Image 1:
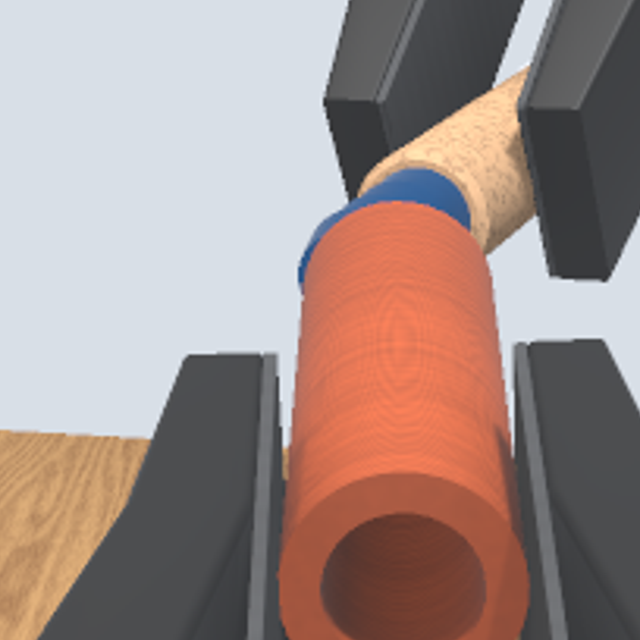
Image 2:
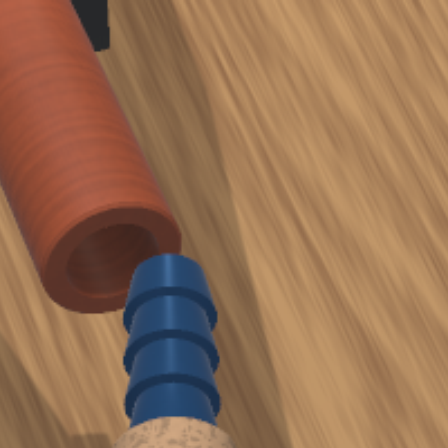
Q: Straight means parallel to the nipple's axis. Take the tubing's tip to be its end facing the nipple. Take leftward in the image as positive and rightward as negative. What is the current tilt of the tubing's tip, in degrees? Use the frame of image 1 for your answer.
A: 17°
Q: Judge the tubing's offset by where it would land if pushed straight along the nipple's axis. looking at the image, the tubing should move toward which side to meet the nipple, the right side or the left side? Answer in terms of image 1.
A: the left side
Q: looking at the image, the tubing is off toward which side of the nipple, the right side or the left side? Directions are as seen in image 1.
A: the right side
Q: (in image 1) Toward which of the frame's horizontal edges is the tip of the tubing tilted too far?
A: Toward the top edge
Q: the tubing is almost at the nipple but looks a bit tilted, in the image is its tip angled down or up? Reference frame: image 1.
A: its tip is angled up.
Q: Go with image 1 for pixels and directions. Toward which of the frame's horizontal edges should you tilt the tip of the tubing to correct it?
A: Toward the bottom edge
